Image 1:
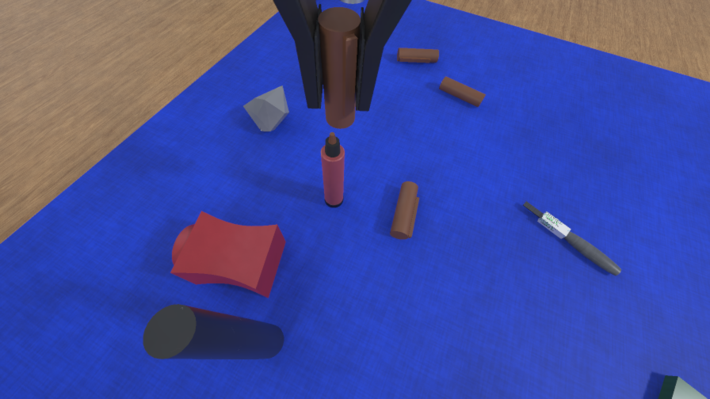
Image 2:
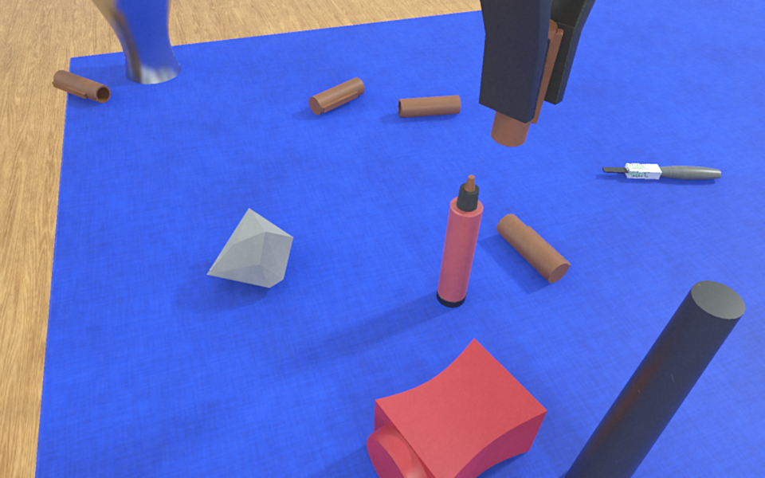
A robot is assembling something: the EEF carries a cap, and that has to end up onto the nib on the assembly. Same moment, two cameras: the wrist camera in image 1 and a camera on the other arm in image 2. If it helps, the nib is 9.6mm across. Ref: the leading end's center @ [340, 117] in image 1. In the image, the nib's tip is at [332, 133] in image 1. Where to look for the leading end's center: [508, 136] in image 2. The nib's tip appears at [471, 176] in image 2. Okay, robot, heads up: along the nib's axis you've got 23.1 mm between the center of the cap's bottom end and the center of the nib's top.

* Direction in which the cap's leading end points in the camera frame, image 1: [-0.04, 0.45, 0.89]
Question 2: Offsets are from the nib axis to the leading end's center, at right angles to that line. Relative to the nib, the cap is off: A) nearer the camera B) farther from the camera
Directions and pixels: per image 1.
A
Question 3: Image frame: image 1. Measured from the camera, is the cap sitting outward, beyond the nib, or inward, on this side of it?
Inward
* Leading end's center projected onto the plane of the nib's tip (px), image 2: [498, 183]
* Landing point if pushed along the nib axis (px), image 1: [340, 148]
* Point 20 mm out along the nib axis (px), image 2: [478, 137]
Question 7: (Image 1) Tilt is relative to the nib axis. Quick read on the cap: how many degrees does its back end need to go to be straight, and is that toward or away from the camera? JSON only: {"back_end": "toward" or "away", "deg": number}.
{"back_end": "away", "deg": 2}
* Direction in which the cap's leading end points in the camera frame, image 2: [-0.05, 0.70, 0.72]
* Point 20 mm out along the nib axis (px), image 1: [331, 106]
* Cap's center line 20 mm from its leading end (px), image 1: [340, 83]
